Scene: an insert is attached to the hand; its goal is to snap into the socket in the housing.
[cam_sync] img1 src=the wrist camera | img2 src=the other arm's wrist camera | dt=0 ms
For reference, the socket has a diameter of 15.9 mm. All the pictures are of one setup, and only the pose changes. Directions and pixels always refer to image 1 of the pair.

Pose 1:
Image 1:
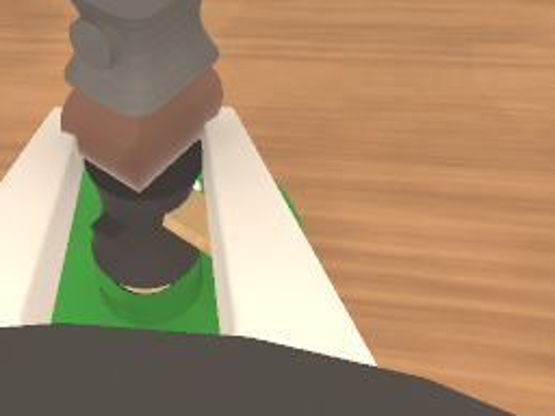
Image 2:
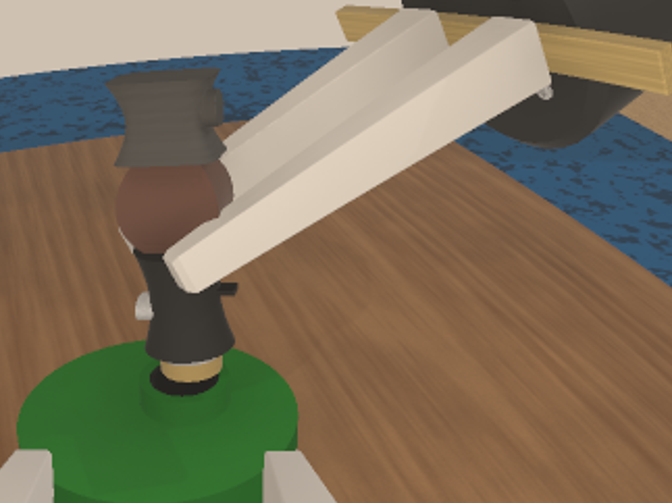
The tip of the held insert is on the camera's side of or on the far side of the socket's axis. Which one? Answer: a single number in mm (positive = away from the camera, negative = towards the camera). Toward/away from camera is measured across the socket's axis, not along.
-2
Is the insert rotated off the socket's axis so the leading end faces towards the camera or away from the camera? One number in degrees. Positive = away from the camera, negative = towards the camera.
1.5
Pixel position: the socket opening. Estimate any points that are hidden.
[147, 259]

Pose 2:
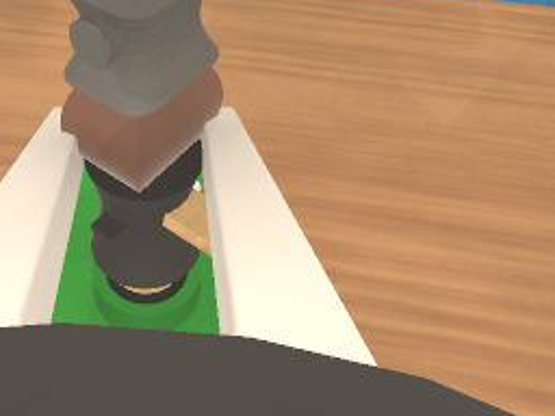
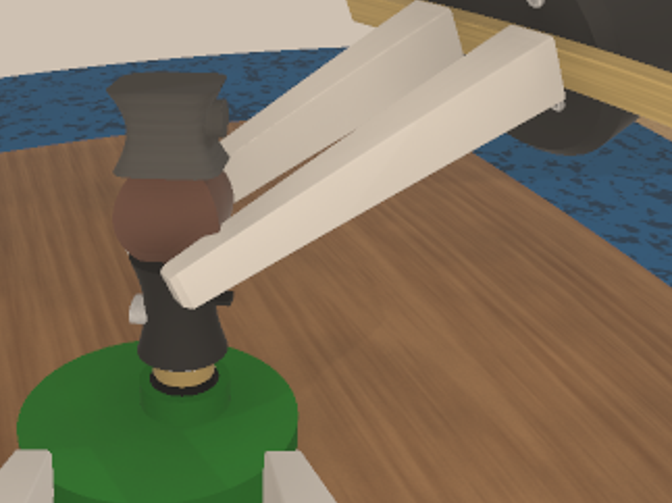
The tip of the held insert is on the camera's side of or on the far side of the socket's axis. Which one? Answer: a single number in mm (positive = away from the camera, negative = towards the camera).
0
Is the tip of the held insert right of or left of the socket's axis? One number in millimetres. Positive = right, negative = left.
0
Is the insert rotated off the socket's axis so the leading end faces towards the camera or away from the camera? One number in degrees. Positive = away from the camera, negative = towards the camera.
0.0
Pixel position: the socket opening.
[146, 268]
